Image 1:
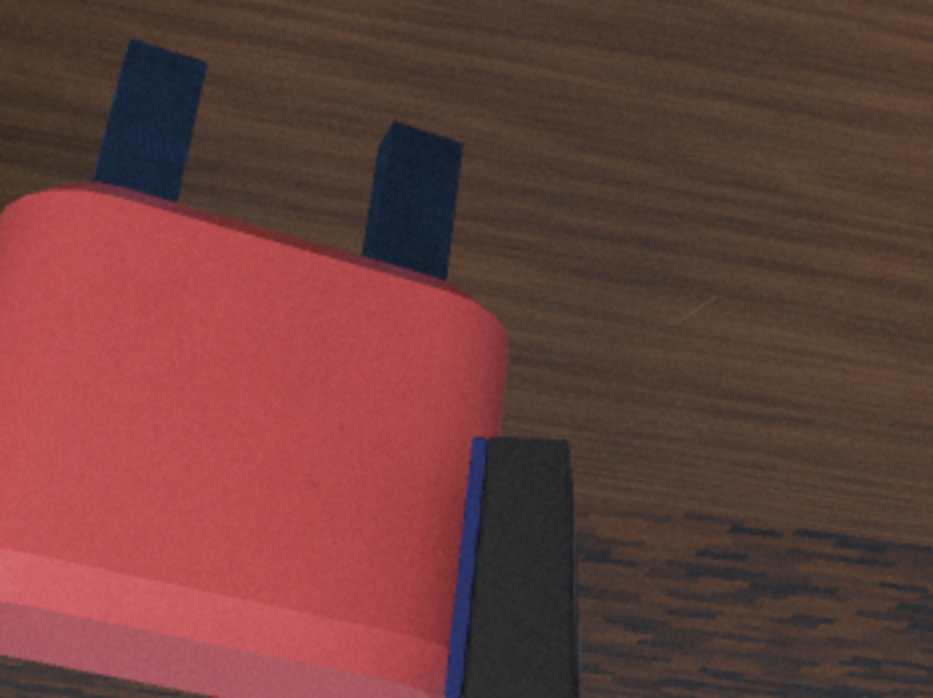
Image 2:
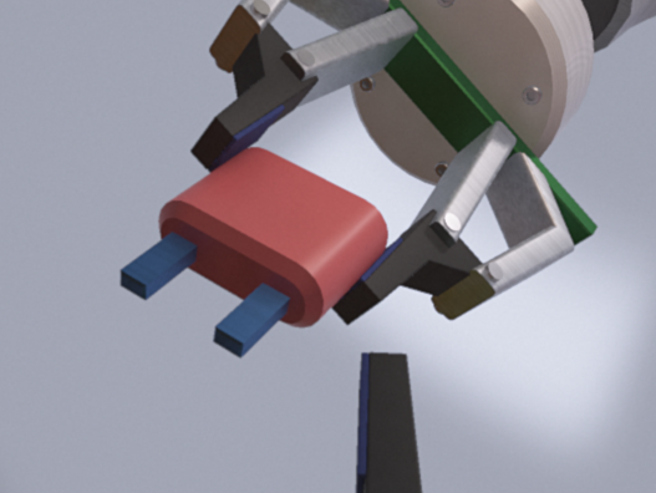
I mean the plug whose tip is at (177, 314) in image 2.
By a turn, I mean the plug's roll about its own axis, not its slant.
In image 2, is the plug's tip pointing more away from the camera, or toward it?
Toward

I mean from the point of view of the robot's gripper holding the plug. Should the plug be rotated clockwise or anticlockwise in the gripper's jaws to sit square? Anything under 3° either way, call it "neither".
Anticlockwise

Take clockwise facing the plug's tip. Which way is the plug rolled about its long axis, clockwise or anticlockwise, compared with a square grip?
Anticlockwise
